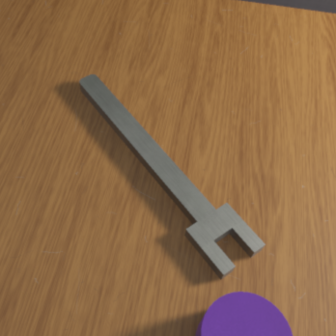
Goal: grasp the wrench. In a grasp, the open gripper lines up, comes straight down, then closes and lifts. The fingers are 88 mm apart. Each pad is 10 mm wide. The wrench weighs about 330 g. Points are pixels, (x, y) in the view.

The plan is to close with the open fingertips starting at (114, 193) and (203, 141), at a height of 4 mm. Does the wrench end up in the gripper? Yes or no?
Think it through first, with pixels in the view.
Way in: clear.
The fingers overlap it by 6 mm from their tips.
Width at the pads: 16 mm
Once gripped, the pads press on it head-on.
Weight: about 330 g
Center of mass: (161, 167), 1 mm horizontally from the middle of where it's gripped
The pads can hold that.
Answer: Yes
